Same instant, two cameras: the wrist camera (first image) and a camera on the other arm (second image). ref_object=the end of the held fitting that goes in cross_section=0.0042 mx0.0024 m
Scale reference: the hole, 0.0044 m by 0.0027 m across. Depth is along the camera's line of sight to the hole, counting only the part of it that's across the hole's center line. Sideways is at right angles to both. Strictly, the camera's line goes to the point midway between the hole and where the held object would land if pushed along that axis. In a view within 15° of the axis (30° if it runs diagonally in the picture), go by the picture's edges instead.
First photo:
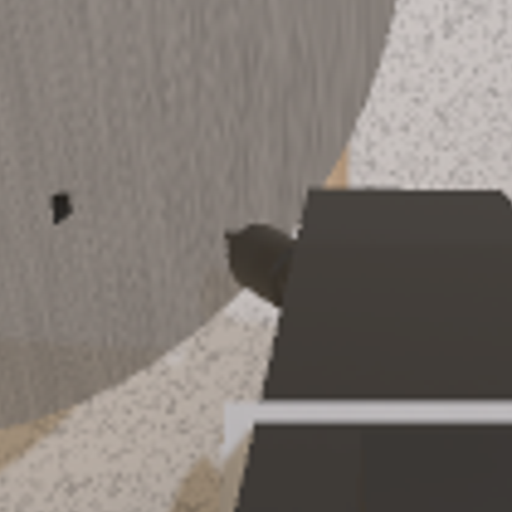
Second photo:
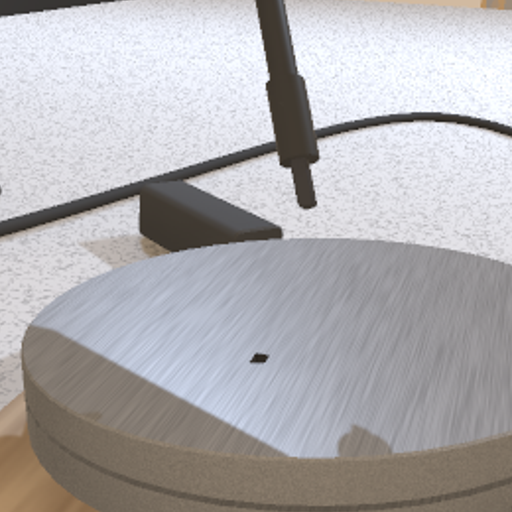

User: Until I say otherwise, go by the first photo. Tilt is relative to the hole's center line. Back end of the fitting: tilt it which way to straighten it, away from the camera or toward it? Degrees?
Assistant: Away from the camera, 30°
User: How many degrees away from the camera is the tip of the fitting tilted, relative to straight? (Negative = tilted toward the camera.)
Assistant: 30°
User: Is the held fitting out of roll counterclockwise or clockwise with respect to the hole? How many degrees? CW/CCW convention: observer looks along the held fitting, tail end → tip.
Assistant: Unclear from this view: probably between 31° clockwise and 7° counterclockwise. A closer look or another angle would help.
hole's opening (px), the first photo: (61, 206)
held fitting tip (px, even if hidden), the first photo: (236, 245)
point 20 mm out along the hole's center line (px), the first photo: (154, 284)
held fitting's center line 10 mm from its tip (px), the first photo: (264, 260)
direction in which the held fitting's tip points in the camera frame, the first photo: [-0.33, -0.22, 0.92]
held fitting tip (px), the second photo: (308, 206)
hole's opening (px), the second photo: (260, 358)
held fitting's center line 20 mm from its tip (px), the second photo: (287, 94)
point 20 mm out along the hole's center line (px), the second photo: (255, 243)
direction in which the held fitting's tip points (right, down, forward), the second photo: [0.15, 0.94, -0.29]
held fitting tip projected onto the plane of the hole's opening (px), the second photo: (312, 352)
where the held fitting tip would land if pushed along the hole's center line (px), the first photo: (111, 150)
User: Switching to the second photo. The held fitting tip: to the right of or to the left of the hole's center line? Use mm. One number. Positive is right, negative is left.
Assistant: 8.8
